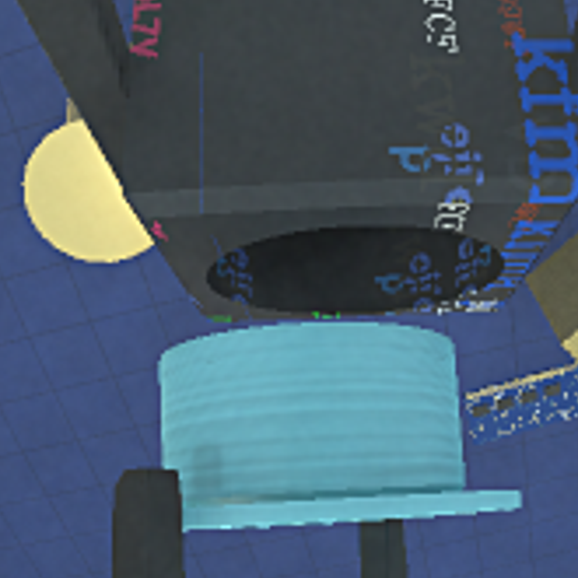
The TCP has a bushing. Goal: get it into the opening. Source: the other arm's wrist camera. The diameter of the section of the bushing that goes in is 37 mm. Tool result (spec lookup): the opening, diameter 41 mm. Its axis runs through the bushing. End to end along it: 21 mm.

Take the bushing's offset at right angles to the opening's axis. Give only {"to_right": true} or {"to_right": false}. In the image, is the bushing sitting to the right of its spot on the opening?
{"to_right": false}

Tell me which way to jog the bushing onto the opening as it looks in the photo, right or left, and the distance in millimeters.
Right, 6.9 millimeters

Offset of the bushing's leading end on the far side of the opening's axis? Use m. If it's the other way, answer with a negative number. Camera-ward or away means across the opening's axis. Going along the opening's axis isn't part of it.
-0.0065

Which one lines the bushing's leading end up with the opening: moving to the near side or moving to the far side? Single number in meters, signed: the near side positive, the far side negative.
-0.0065
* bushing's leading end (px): (306, 358)
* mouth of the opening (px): (355, 277)
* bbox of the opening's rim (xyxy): [206, 225, 504, 314]
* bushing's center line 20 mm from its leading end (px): (316, 517)
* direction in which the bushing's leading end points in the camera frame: [-0.06, -0.98, 0.17]
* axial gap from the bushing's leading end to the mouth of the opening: 0.0123 m
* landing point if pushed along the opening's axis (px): (303, 264)
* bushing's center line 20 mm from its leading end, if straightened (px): (312, 517)
